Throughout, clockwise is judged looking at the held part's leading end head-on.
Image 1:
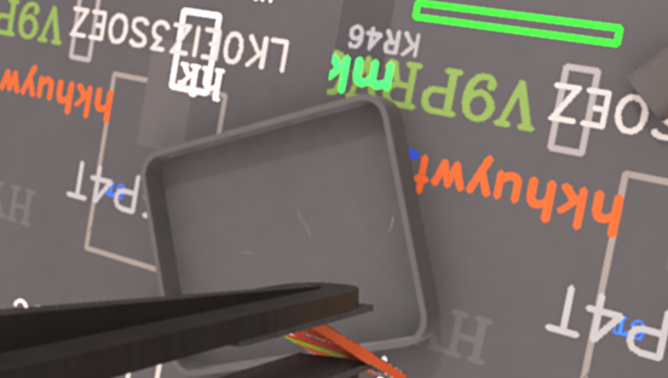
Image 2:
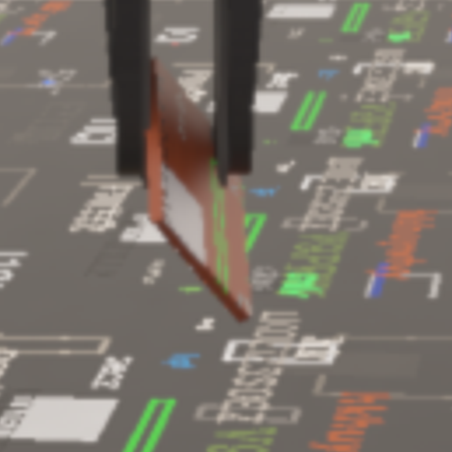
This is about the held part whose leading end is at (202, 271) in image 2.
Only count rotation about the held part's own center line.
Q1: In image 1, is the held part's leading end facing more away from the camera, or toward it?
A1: Away
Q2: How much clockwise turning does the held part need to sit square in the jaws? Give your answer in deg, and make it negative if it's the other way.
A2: 32
